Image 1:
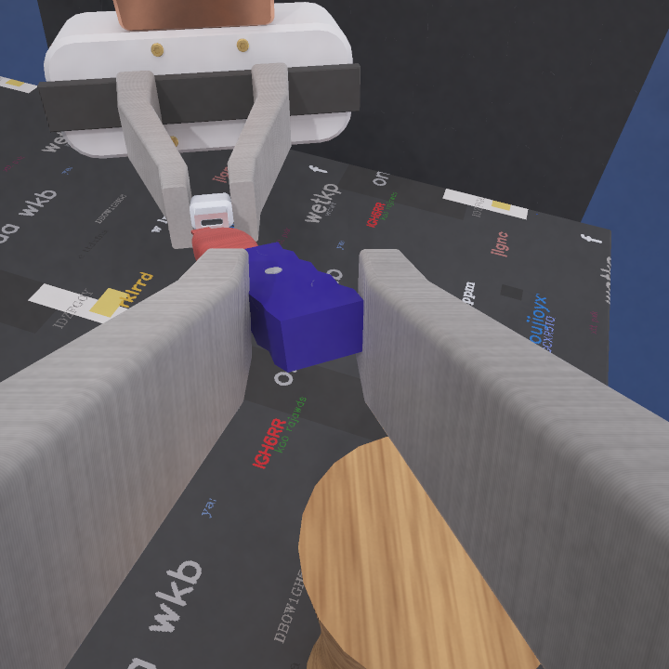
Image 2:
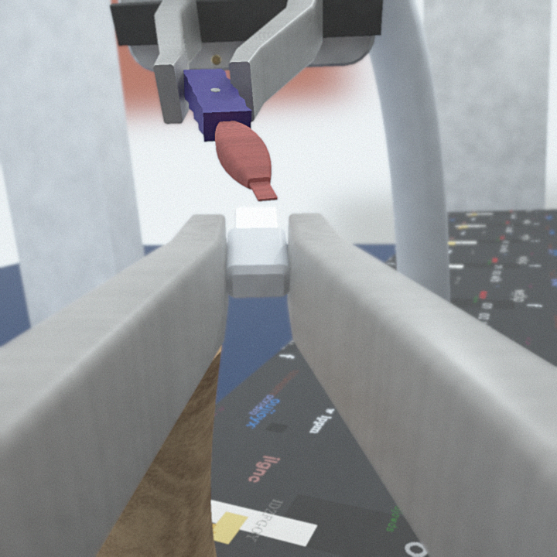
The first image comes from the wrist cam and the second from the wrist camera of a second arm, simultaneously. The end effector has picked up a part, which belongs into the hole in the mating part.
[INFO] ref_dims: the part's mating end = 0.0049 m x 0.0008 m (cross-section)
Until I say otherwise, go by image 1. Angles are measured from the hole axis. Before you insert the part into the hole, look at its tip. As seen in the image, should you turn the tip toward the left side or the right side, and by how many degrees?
The right side, 13 degrees
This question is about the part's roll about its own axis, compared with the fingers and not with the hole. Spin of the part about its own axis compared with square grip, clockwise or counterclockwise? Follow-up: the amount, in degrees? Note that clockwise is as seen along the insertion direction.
7° counterclockwise
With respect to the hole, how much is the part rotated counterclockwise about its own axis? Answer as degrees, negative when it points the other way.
3
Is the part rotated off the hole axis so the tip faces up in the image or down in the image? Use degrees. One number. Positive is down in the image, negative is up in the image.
1
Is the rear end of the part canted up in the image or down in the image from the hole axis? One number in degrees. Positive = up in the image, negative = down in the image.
1
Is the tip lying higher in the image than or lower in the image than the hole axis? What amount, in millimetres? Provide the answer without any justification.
0 mm
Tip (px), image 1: (200, 229)
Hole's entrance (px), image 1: (211, 222)
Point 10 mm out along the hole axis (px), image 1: (211, 230)
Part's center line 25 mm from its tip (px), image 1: (224, 250)
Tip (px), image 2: (268, 199)
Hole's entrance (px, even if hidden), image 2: (255, 217)
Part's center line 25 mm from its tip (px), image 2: (242, 153)
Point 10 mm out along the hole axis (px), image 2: (254, 194)
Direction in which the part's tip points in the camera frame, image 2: [0.28, 0.60, -0.75]
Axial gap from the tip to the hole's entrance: 8 mm
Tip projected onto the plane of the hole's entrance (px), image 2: (269, 217)
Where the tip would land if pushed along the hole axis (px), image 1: (200, 223)
